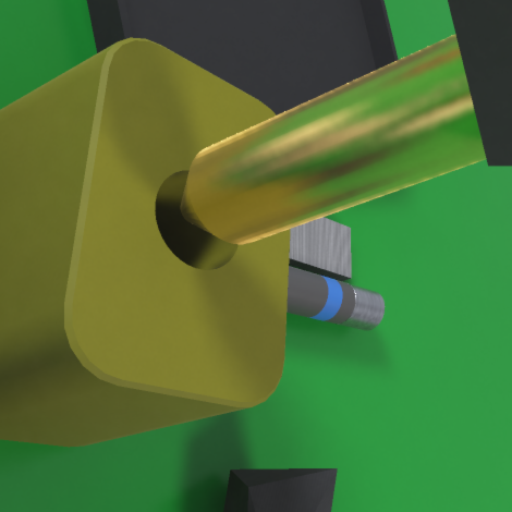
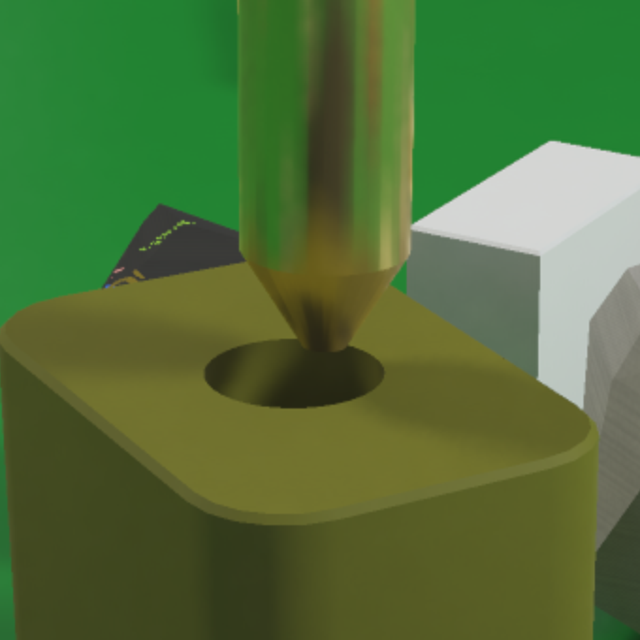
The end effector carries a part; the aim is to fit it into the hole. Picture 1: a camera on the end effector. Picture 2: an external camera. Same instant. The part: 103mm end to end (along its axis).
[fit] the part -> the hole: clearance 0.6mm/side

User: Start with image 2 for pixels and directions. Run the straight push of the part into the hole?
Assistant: No. Swing the part's rear end 2 degrees toward the camera, pivoting on its tip. Move the part 3.6 mm left and 2.1 mm toward the camera. Then push it straight in.
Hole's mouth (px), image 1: (199, 219)
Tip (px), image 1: (192, 210)
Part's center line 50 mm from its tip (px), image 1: (376, 135)
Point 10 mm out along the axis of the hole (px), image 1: (232, 206)
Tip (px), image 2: (324, 344)
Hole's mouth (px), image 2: (294, 372)
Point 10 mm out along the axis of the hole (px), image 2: (293, 295)
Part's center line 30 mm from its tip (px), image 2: (326, 104)
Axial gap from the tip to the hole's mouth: 2.8 mm
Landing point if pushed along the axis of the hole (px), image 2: (324, 365)
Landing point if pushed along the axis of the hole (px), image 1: (182, 214)

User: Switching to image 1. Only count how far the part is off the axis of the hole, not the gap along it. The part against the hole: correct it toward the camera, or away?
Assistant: away

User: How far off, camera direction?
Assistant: 3.5 mm too close to the camera.
